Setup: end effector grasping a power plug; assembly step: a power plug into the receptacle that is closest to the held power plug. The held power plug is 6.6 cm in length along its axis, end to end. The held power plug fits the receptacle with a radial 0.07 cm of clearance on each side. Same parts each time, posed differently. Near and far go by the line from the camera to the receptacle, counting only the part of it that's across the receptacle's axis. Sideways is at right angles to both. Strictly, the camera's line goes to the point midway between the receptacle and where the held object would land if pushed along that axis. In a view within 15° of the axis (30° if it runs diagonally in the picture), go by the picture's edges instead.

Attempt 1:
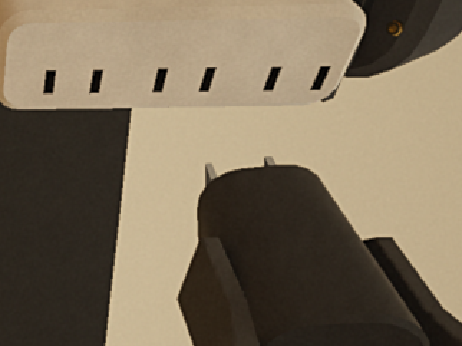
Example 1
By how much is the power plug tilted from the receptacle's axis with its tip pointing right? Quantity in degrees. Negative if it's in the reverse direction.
2

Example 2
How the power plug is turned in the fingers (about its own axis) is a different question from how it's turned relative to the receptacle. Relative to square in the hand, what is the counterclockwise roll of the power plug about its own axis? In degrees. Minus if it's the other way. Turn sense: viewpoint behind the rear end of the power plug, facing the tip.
12

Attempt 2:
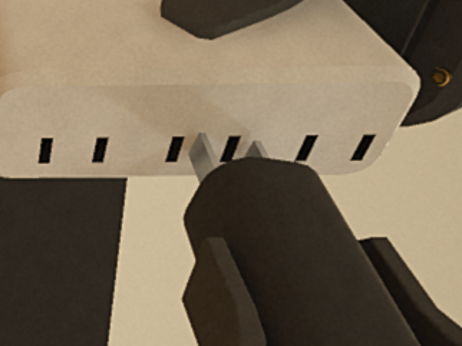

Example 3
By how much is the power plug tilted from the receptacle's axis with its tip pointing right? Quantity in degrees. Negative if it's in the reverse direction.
2

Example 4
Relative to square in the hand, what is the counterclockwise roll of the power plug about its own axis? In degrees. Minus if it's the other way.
-9

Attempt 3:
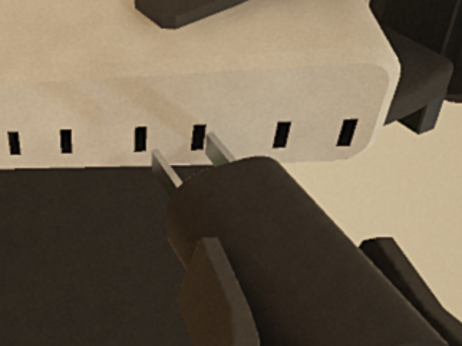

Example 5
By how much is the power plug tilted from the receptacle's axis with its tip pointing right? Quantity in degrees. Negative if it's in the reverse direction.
-20

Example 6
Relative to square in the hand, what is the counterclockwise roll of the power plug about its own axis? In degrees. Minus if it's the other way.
14

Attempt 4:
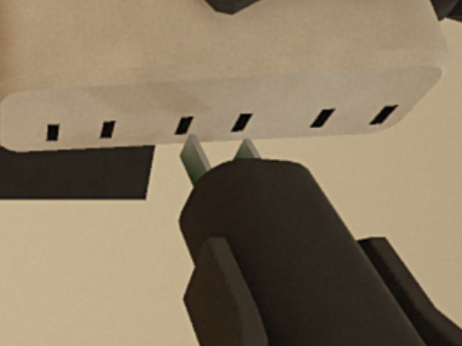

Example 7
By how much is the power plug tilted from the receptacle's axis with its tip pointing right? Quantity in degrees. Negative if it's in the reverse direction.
-10

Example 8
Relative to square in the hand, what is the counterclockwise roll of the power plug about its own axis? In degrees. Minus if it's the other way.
-6

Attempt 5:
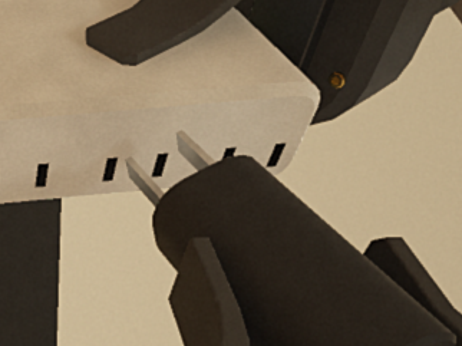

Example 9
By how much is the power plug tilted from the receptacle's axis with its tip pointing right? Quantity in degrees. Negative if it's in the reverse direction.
-9

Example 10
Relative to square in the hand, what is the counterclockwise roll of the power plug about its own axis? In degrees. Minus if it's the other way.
21

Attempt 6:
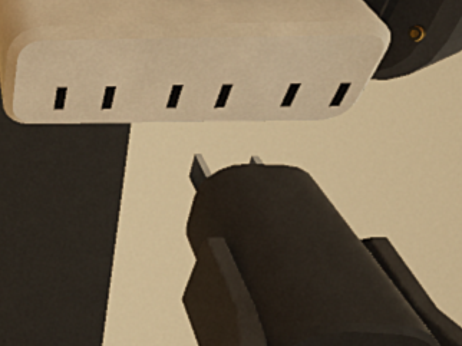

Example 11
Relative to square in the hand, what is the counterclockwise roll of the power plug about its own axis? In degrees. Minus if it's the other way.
0

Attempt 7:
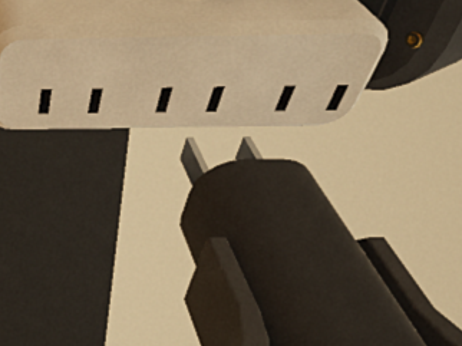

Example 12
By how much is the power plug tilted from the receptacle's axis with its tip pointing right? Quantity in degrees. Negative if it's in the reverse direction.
0

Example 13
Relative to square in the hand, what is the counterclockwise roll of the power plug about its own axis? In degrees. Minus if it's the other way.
0

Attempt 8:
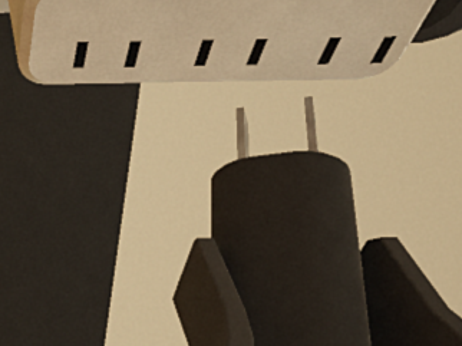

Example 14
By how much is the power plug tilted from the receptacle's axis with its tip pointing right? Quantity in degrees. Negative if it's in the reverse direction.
18

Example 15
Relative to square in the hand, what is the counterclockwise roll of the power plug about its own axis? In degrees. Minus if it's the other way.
30
